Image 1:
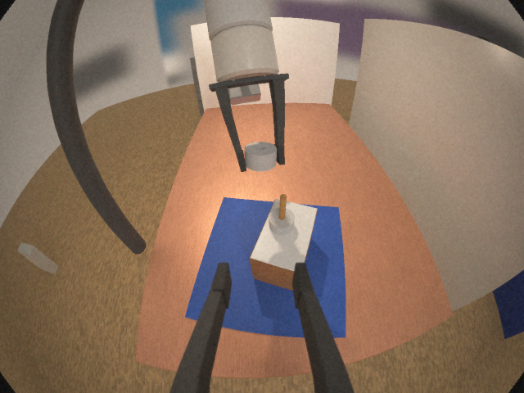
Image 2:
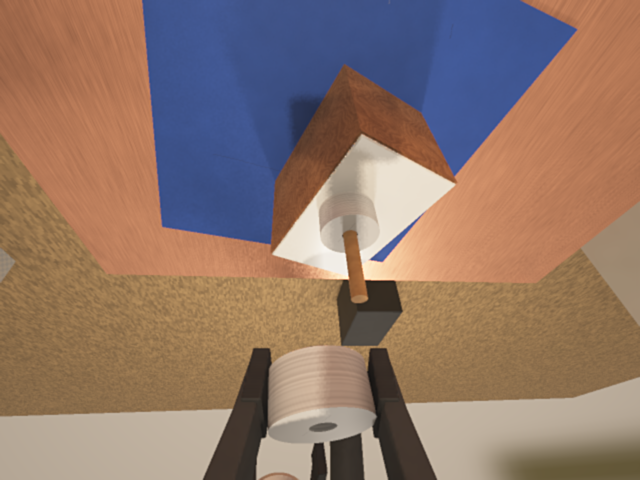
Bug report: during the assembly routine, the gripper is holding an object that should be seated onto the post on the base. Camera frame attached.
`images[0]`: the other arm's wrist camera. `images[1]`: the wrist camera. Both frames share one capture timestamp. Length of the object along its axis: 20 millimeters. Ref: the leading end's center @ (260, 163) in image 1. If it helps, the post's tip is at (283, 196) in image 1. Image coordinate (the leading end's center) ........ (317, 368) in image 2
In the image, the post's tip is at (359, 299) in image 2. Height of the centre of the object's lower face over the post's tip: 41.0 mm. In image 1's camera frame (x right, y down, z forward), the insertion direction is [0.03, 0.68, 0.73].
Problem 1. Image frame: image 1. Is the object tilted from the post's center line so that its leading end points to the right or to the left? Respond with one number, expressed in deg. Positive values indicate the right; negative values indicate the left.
-1.5
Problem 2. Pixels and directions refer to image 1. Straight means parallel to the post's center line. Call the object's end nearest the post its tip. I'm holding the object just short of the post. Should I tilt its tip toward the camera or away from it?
Away from the camera.
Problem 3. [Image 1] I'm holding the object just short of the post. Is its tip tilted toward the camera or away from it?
Toward the camera.
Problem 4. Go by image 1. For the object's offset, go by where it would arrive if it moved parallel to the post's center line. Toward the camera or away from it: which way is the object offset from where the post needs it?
Away
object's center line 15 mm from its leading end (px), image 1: (260, 152)
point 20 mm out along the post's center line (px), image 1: (284, 185)
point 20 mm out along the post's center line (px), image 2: (364, 335)
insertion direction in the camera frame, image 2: [-0.05, -0.77, 0.63]
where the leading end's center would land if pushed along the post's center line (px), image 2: (313, 279)
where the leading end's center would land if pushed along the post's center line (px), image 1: (261, 187)
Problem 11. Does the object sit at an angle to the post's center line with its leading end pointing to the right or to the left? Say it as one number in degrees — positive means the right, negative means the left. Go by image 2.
-3.9
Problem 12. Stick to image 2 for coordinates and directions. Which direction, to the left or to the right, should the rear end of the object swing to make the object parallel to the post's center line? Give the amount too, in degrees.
left, 3.9°
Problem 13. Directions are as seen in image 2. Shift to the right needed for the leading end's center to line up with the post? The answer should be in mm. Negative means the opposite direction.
22.3
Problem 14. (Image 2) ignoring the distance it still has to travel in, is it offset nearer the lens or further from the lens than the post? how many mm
nearer the lens, 23.9 mm
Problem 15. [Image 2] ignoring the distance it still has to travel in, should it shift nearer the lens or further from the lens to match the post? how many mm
further from the lens, 23.9 mm
